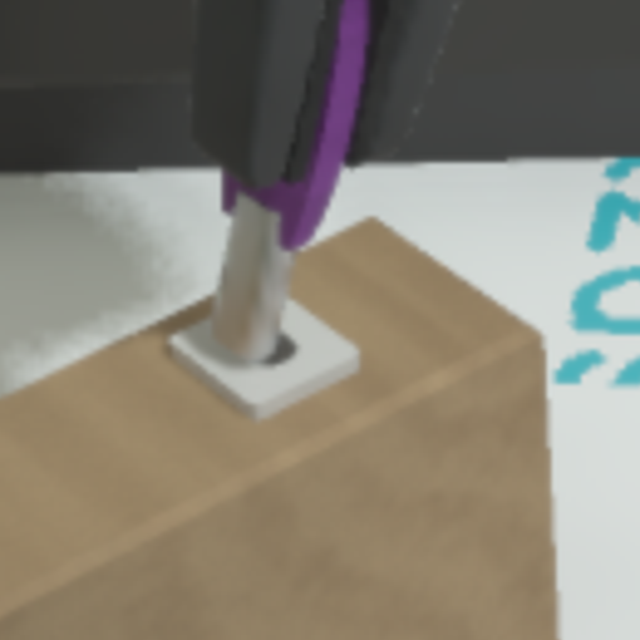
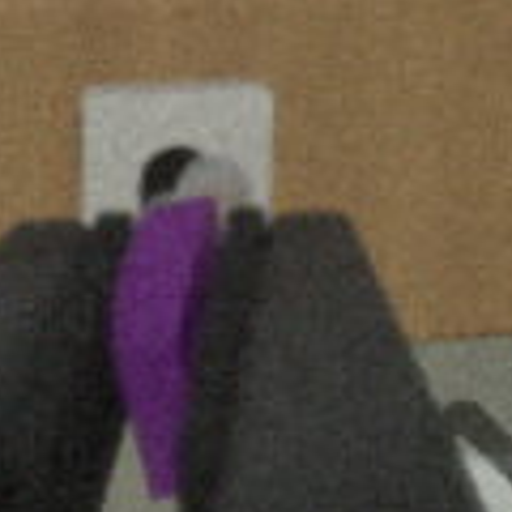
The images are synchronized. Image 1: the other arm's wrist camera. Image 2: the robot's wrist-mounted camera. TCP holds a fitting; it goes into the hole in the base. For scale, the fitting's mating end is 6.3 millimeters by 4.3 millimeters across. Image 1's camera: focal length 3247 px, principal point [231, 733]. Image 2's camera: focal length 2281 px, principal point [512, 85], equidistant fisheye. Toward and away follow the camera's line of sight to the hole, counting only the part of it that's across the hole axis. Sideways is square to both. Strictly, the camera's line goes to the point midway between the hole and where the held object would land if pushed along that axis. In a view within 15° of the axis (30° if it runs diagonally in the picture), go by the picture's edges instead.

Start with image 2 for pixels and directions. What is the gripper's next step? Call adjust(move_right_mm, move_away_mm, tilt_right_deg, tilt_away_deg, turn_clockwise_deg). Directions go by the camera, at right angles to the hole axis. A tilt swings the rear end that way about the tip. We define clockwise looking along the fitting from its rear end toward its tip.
adjust(-2.0, -0.8, 12, 12, 13)

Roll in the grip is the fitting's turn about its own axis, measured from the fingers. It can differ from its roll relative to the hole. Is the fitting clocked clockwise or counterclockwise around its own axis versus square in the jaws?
counterclockwise
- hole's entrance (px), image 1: [263, 345]
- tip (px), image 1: [241, 340]
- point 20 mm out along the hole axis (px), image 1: [239, 147]
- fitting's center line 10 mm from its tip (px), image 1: [263, 240]
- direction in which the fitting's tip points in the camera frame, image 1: [-0.18, 0.77, 0.61]
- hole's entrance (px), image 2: [176, 197]
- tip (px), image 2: [217, 203]
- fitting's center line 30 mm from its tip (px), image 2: [170, 389]
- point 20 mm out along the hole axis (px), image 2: [248, 344]
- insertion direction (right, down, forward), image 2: [-0.31, -0.34, 0.89]
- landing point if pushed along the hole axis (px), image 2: [212, 193]
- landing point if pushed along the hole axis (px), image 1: [243, 355]
